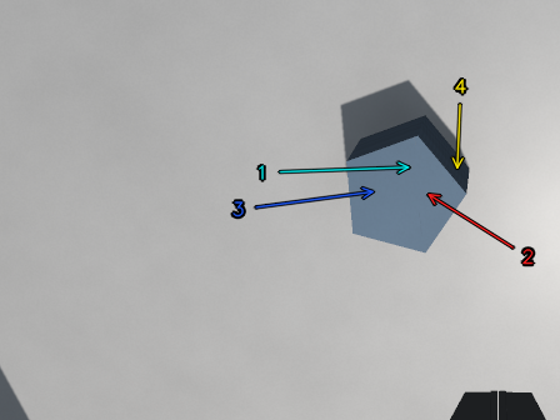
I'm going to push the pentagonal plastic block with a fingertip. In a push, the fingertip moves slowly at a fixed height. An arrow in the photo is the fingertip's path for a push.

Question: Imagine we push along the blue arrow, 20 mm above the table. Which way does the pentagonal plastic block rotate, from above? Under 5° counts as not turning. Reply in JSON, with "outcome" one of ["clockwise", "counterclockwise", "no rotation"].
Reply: {"outcome": "no rotation"}
